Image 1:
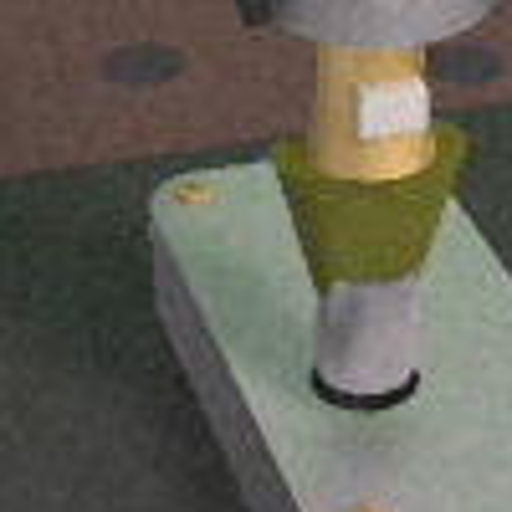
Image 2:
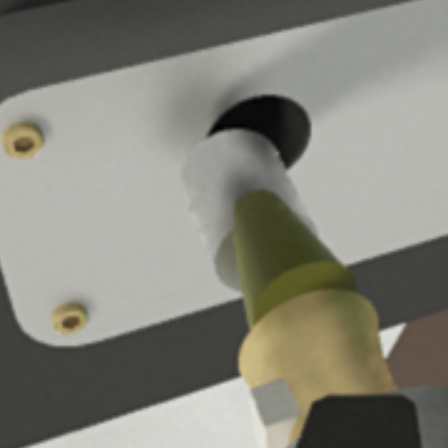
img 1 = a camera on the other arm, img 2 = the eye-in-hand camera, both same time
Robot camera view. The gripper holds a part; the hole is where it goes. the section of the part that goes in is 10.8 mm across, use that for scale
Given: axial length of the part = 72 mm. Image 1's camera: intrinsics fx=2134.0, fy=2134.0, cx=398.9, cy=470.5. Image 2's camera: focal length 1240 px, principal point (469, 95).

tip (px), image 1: (365, 366)
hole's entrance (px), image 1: (364, 378)
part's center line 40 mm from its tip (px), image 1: (371, 33)
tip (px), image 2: (228, 168)
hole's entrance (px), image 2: (258, 140)
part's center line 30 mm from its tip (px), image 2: (319, 364)
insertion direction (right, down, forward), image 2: [-0.42, -0.55, 0.72]
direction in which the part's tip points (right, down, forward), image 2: [-0.42, -0.55, 0.72]
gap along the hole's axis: 5.3 mm
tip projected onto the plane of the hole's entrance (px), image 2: (215, 139)
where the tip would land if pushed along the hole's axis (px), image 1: (364, 405)
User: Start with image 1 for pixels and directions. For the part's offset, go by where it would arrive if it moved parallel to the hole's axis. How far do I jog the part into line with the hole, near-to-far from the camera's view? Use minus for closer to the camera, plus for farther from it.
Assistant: +5.1 mm
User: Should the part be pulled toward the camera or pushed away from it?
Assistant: pushed
